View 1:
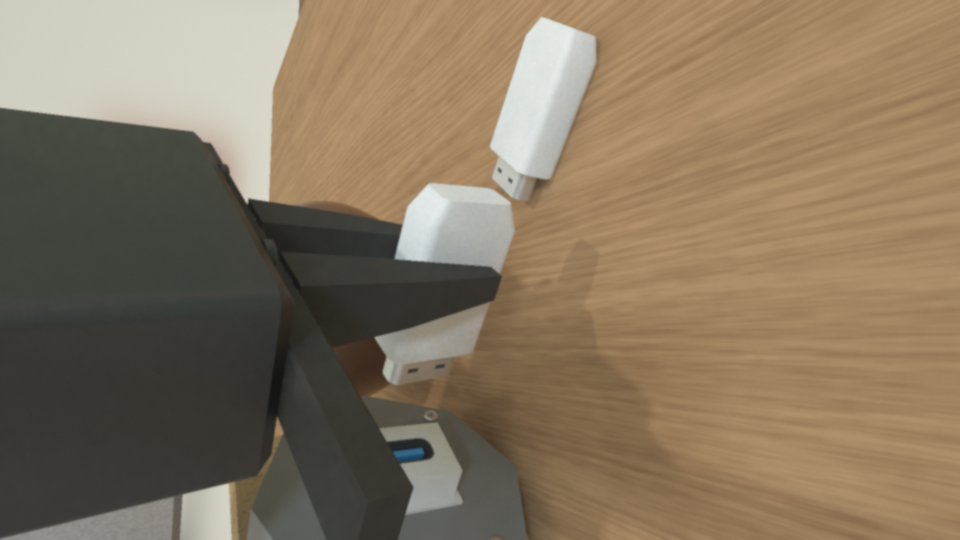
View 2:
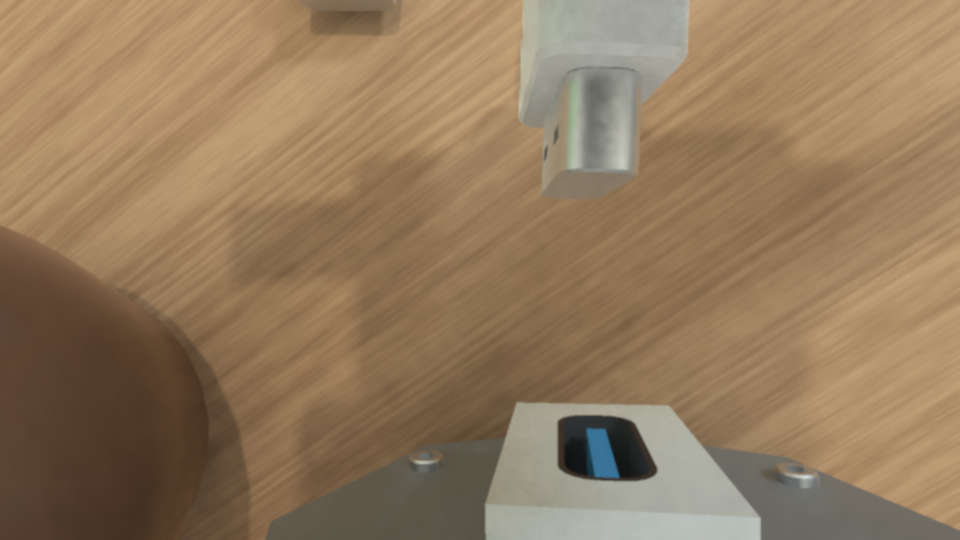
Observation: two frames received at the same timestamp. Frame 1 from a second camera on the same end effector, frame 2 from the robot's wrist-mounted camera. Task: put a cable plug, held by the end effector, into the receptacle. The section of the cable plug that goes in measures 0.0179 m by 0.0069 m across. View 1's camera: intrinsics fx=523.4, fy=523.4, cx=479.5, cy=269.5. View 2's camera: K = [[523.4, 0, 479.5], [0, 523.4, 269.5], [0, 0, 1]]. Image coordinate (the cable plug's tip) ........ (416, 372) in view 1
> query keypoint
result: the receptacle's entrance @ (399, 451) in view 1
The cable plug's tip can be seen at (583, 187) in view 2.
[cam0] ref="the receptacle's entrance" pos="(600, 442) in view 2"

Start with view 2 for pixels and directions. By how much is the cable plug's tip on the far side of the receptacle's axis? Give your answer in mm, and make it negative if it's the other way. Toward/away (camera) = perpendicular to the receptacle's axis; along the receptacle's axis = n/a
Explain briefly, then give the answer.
View 2: leading end at (583, 187), receptacle at (600, 442)
View 1: leading end at (416, 372), receptacle at (399, 451)
Let g be the gap along the axis, d the offset away from view 2's camera, and s the offset to the right in view 2
s ≈ -1.3 mm
In view 2 it looks 24.4 mm out along the axis: 0.95 g + 0.31 d = 24.4
In view 1 it looks -1.0 mm across the axis (right is positive): 0.91 d + 0.42 s = -1.0
Solving: g = 25.8 mm, d = -0.5 mm
So: -0.5
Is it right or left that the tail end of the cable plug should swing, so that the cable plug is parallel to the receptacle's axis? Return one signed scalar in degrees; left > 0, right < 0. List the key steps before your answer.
Leading end at (583, 187)
10 mm back along its center line: (587, 88)
If it were straight, that would be at (581, 88)
The difference has a component of 5.7 px right
At about 10.14 px/mm, that's 5.7 / 10.14 = 0.6 mm
Its tail end leans asin(0.6 / 10) = 3° that way, so its leading end points left
So: 3
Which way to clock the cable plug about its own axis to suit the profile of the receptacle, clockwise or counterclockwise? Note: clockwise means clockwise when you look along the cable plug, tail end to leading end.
Clockwise
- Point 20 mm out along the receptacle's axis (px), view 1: (415, 393)
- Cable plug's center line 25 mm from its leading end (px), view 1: (441, 290)
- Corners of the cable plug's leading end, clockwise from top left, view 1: (379, 368), (439, 359), (452, 376), (390, 386)
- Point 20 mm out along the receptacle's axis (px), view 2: (597, 245)
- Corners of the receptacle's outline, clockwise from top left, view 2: (562, 416), (626, 417), (655, 479), (564, 476)
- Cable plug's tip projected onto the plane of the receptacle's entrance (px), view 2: (587, 443)
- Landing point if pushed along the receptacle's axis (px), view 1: (396, 448)
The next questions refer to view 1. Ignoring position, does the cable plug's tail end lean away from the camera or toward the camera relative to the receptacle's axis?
Toward
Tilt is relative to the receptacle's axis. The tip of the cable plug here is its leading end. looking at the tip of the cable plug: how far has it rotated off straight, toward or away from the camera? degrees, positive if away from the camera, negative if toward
+3°
